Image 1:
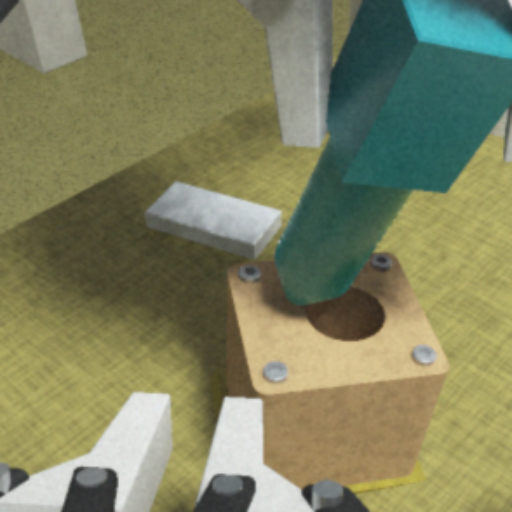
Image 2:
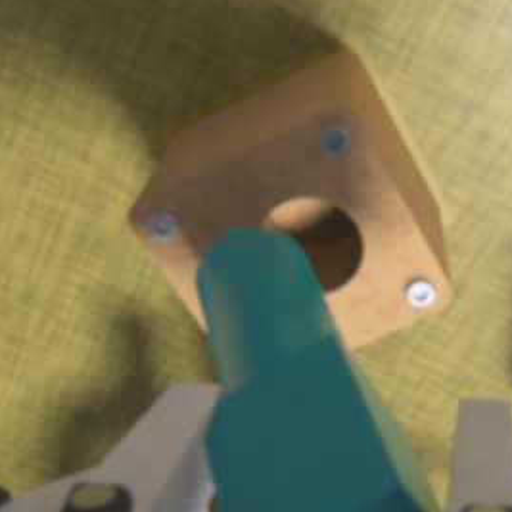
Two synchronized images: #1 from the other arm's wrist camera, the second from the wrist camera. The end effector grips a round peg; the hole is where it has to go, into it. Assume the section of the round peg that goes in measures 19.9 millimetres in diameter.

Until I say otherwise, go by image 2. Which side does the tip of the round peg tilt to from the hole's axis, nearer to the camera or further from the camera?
nearer
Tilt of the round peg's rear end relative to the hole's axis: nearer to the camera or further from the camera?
further
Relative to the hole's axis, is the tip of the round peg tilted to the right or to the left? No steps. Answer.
left
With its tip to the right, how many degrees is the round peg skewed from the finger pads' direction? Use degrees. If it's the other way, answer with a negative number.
-24
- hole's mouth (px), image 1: (345, 312)
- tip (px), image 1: (298, 293)
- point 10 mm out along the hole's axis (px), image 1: (350, 282)
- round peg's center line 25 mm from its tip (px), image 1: (334, 229)
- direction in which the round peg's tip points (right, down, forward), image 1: [-0.31, 0.52, 0.80]
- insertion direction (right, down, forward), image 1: [-0.07, 0.70, 0.71]
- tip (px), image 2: (240, 243)
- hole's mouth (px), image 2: (310, 248)
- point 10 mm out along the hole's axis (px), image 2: (306, 271)
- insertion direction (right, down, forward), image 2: [-0.09, -0.46, 0.88]
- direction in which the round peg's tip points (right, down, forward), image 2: [-0.36, -0.55, 0.75]
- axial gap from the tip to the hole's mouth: 0.0013 m
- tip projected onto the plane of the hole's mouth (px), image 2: (241, 240)
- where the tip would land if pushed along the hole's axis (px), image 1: (298, 296)
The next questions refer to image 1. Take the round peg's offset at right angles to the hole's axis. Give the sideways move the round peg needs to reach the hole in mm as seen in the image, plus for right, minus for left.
+12.2 mm
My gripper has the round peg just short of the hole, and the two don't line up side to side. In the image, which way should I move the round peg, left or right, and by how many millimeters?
Right, 12.2 mm
